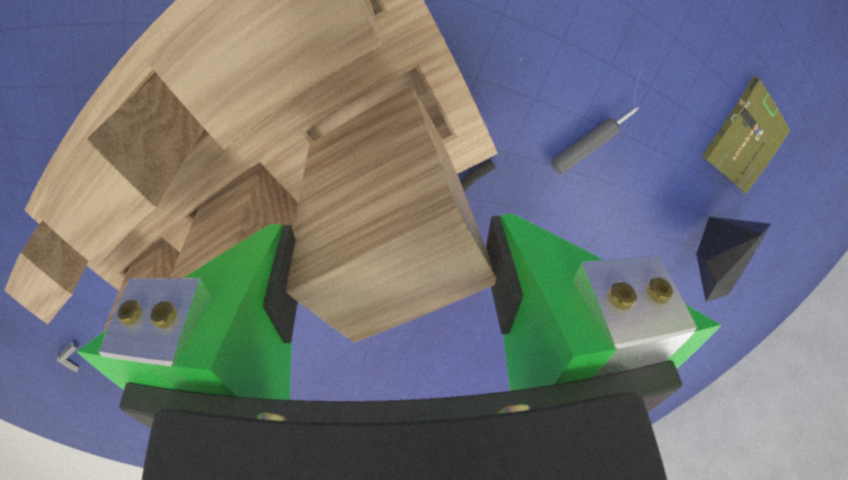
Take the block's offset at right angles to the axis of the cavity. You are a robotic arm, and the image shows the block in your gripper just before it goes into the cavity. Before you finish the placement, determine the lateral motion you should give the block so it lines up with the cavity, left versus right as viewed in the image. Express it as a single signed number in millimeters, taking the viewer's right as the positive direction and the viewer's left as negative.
+1.5 mm

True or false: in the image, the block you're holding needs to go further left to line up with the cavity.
False

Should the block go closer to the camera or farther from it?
Closer

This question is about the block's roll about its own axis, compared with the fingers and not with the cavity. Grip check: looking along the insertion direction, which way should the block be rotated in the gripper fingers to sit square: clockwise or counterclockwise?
Clockwise

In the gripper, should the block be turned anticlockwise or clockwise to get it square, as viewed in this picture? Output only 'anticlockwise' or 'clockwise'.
clockwise
